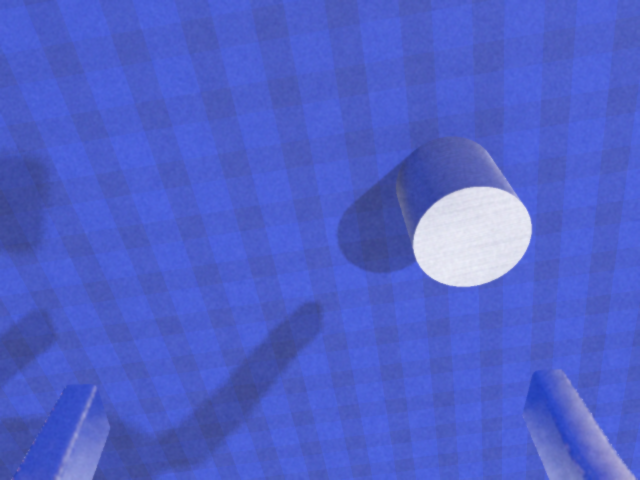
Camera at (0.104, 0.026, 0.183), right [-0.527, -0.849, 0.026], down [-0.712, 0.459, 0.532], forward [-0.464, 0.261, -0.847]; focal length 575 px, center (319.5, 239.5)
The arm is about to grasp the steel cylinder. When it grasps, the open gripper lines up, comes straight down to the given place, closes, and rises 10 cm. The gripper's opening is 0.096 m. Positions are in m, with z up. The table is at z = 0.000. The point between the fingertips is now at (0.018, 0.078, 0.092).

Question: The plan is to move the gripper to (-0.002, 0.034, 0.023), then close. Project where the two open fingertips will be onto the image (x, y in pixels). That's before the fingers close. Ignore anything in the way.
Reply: (312, 224) and (607, 216)

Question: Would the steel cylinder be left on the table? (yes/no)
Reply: no
